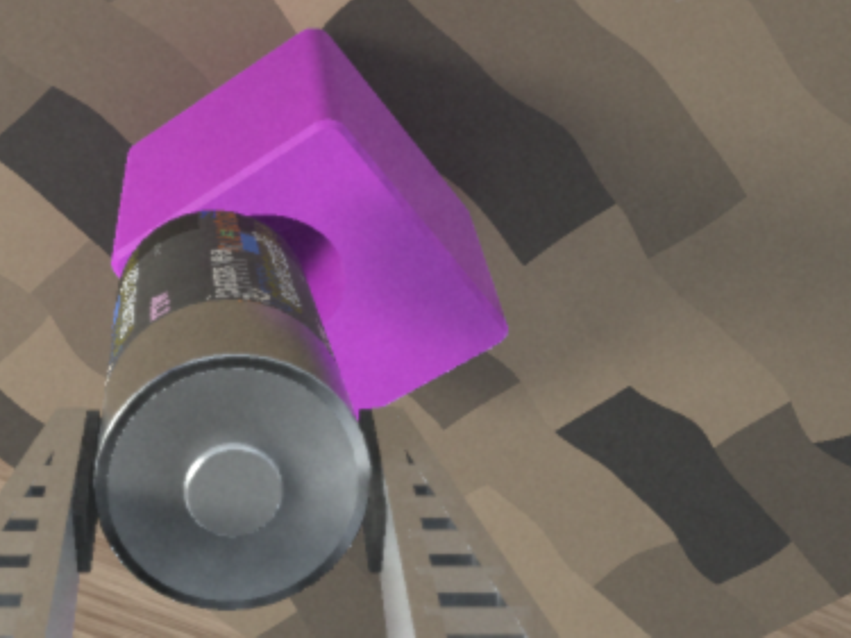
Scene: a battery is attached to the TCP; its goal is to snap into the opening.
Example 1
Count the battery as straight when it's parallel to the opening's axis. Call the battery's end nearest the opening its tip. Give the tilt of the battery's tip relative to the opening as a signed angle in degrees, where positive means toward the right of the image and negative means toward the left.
-3°
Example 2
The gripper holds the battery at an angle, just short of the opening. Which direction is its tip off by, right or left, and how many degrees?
Left, 3 degrees
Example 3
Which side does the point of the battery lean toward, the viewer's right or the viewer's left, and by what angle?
The viewer's left, 3°
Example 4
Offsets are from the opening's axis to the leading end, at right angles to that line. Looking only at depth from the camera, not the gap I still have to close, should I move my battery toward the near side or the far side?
Toward the far side.
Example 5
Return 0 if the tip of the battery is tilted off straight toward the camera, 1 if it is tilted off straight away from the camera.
1
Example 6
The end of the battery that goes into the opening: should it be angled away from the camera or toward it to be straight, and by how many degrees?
Toward the camera, 18°
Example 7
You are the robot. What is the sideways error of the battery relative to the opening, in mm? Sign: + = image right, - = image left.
-9.4 mm
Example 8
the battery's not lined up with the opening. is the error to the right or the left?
to the left
